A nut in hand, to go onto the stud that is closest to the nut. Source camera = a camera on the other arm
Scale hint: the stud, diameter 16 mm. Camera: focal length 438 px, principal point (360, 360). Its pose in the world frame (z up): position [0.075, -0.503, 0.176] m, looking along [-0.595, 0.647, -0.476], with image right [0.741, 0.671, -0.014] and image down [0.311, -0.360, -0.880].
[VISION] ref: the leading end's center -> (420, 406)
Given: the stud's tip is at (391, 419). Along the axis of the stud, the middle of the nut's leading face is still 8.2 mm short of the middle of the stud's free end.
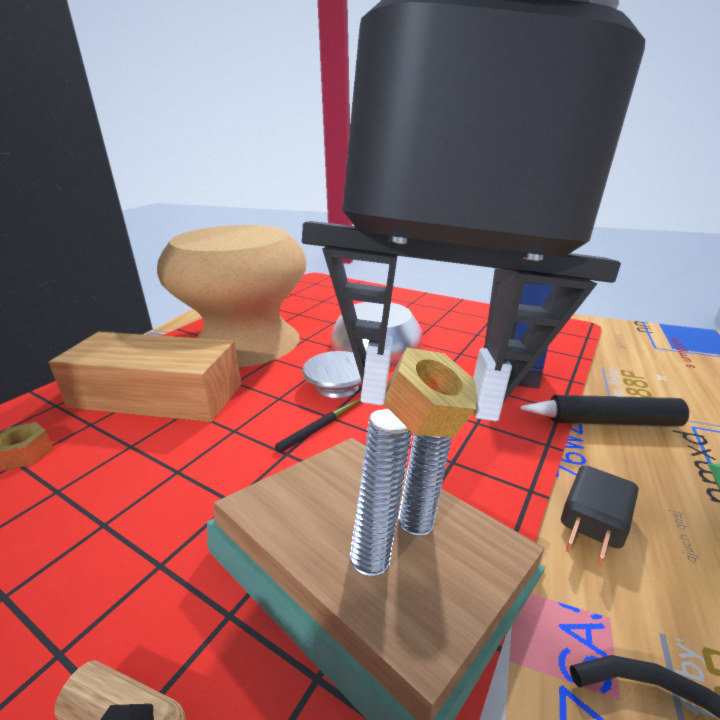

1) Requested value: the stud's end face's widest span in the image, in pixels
42 px
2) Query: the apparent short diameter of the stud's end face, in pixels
19 px
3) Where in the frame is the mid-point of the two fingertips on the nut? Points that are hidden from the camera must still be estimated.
(427, 402)
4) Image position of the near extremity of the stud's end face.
(389, 429)
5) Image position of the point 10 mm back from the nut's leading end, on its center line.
(434, 385)
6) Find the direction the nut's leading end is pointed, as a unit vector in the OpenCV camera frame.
[-0.36, 0.74, 0.56]
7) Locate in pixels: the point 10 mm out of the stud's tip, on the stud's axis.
(395, 393)
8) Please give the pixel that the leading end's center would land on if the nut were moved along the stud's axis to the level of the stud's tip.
(416, 428)
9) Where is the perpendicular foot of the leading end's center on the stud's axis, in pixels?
(394, 397)
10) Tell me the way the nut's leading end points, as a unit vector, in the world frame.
[-0.37, -0.14, -0.92]
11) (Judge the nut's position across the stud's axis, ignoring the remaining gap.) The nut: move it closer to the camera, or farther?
Farther
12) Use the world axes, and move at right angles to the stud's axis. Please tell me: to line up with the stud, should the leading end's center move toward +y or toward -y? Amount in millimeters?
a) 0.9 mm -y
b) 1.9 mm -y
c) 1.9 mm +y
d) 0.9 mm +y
b
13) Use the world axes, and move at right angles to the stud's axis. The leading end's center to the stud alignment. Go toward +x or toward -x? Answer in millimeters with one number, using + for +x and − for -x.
-9.3
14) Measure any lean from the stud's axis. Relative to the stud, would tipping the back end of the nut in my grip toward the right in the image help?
No
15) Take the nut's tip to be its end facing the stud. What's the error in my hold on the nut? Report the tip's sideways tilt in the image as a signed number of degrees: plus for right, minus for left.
-17°
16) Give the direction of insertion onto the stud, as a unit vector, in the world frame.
[0.00, -0.19, -0.98]
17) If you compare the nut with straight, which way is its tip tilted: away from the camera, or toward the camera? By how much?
Away from the camera, 14 degrees
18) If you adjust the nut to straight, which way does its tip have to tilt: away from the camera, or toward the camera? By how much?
Toward the camera, 14 degrees
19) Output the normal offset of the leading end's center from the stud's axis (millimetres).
9.5 mm
